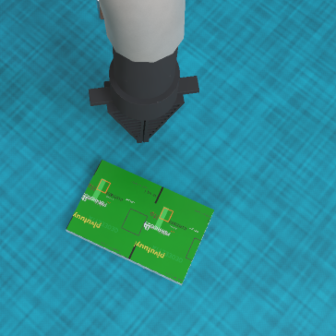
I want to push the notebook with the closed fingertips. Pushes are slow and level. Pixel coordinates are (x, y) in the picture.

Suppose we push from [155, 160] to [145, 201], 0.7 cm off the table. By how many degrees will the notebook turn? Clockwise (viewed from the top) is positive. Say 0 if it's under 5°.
0
